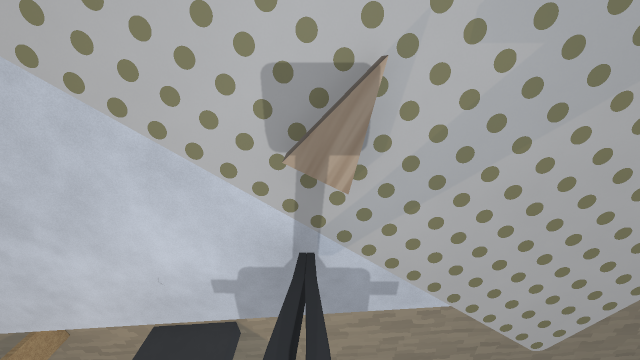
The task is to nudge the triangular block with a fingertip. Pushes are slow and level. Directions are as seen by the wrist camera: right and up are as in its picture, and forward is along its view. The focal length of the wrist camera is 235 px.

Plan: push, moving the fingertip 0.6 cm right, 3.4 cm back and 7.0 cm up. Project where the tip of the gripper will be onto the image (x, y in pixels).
(314, 153)

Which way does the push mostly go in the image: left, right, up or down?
up

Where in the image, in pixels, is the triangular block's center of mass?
(336, 140)

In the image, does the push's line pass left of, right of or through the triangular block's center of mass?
Left of it

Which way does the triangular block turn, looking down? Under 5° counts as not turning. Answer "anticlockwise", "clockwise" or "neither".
clockwise
